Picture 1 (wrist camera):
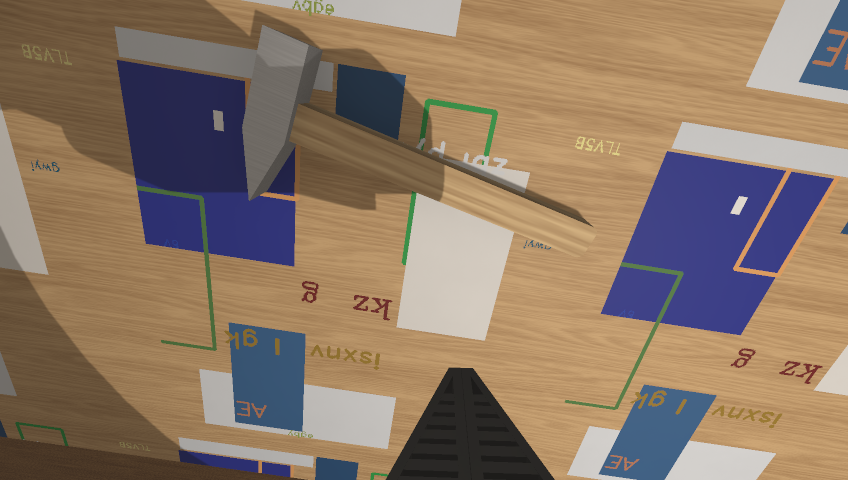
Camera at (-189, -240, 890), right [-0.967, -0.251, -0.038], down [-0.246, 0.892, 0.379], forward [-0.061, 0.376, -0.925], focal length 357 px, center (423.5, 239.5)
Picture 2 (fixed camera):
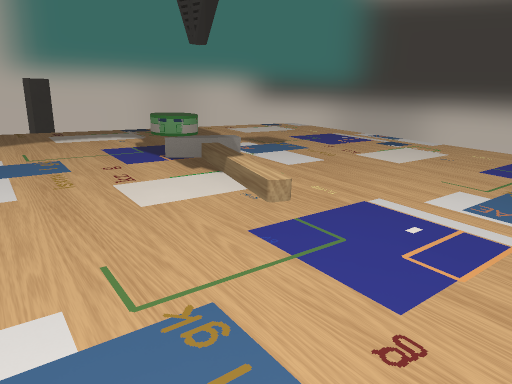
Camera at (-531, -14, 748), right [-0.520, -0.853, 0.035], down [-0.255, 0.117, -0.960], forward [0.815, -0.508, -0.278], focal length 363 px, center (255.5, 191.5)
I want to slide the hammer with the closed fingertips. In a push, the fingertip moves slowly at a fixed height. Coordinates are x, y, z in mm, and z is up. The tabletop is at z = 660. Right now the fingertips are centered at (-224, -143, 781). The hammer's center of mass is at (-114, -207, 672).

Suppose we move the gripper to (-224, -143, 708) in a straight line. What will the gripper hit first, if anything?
Nothing
